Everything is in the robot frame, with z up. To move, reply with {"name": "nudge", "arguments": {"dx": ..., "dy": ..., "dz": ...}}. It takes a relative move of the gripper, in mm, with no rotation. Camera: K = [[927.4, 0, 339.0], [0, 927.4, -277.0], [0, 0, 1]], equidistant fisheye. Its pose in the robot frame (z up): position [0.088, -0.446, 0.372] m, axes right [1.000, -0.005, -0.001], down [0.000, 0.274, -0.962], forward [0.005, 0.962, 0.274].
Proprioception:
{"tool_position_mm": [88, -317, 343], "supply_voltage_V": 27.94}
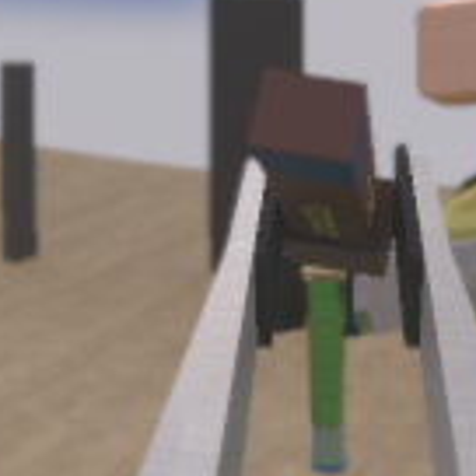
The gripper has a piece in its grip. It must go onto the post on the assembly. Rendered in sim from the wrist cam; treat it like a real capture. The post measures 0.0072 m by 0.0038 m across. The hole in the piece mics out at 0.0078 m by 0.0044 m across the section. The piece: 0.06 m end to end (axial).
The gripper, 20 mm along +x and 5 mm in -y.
{"name": "nudge", "arguments": {"dx": 20, "dy": -5, "dz": 0}}
